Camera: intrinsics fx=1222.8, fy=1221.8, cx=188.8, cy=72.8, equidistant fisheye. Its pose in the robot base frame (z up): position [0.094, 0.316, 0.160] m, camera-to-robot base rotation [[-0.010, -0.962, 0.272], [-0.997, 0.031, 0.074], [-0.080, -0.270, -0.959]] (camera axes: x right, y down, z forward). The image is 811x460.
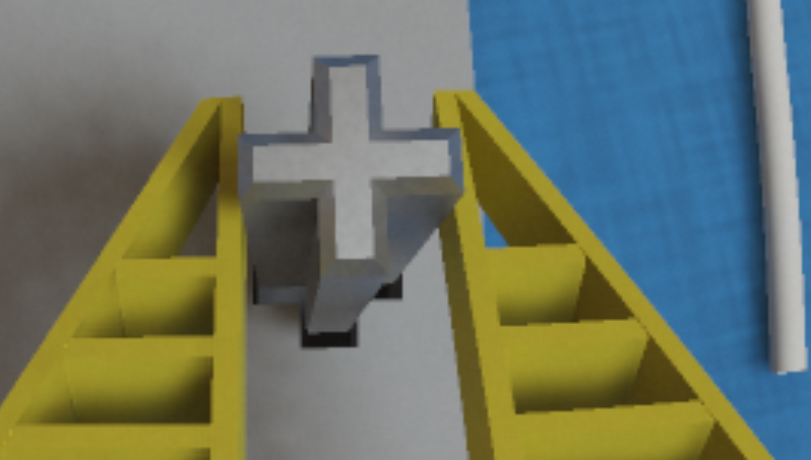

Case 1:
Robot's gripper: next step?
It's lined up and straight, so guide it straight in.
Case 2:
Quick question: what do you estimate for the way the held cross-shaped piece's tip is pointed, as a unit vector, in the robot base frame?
[0.00, 0.00, -1.00]
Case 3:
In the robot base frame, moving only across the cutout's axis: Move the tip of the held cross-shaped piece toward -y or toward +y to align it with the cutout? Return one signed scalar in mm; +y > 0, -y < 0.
0
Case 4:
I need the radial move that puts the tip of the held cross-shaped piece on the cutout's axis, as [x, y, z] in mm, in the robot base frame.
[-0.6, -0.3, 0.0]
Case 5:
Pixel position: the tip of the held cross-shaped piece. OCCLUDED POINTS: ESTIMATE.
(325,267)
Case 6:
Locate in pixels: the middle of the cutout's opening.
(327,273)
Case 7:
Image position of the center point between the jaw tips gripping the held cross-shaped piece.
(338,129)
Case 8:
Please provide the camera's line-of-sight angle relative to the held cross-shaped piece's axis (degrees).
7°
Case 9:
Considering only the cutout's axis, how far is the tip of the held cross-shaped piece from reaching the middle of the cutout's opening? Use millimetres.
Can't tell exactly from nearly end-on: roughly 0 to 5 mm. A side view would settle it.
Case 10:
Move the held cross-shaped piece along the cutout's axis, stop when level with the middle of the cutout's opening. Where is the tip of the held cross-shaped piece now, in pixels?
(325,268)
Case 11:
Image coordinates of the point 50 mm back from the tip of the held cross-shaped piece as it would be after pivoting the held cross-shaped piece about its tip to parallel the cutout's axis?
(342,200)
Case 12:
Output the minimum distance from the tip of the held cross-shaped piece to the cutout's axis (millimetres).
1 mm
